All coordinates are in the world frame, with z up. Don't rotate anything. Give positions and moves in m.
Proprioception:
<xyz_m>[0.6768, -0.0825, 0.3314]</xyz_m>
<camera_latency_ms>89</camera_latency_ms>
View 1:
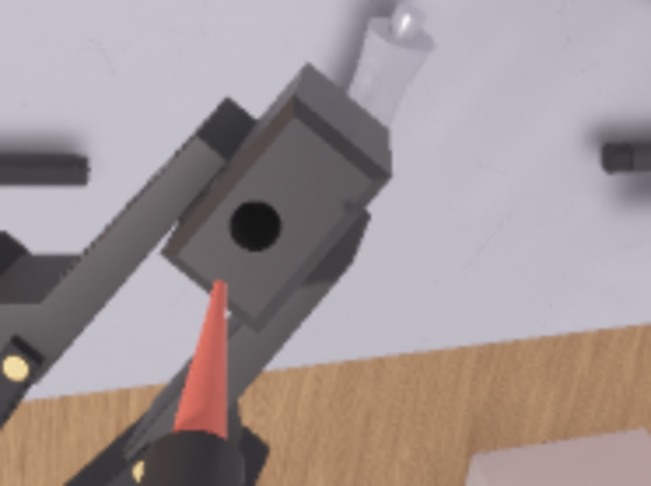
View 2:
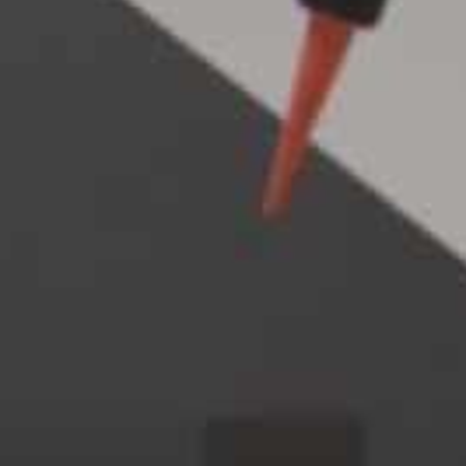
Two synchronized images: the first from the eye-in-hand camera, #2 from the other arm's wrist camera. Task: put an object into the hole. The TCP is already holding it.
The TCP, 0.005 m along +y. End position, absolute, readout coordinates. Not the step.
[0.6768, -0.0775, 0.3314]
